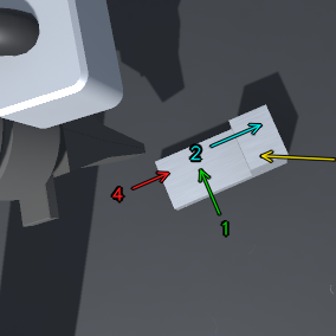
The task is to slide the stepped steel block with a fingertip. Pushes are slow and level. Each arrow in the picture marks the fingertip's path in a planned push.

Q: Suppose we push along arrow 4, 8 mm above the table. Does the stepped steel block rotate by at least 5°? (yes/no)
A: no
